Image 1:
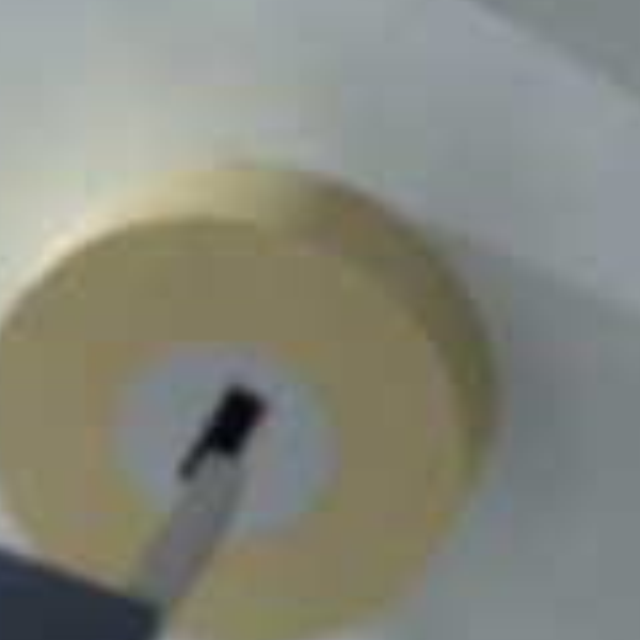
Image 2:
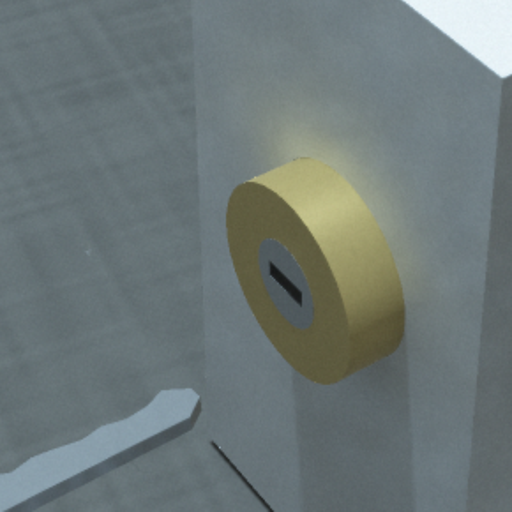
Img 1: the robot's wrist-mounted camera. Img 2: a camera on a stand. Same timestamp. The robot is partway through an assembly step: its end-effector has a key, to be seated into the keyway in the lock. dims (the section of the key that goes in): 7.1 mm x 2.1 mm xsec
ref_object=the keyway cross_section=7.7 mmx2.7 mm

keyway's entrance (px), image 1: (223, 439)
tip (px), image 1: (223, 488)
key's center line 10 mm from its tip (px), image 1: (168, 576)
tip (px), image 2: (196, 399)
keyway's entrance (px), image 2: (285, 283)
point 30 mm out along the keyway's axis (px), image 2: (89, 378)
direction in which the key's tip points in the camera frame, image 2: [0.82, -0.34, 0.46]
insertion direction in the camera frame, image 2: [0.82, -0.34, 0.46]
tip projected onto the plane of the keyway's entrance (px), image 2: (326, 333)
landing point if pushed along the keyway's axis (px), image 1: (317, 334)
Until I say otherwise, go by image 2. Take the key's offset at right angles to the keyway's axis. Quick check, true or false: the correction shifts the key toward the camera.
False
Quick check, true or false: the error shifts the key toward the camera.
True
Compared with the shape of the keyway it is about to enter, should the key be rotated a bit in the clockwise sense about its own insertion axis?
Yes
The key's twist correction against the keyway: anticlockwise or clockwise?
The twist correction is clockwise.
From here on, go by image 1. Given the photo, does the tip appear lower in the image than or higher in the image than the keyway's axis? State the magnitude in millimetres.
higher, 7.0 mm
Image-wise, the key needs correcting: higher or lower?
Lower
